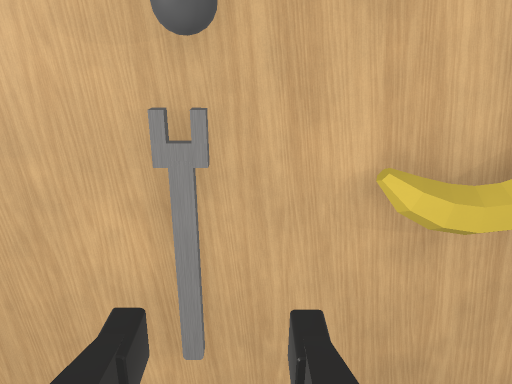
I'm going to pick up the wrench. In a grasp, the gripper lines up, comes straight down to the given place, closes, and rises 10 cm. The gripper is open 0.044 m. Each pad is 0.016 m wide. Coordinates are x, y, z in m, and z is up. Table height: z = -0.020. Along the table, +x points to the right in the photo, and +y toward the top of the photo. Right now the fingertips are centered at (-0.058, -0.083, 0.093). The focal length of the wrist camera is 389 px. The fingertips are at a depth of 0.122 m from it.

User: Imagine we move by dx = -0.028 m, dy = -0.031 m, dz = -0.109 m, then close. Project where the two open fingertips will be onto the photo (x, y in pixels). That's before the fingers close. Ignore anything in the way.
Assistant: (152, 251) and (225, 252)

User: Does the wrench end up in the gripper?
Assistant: Yes.
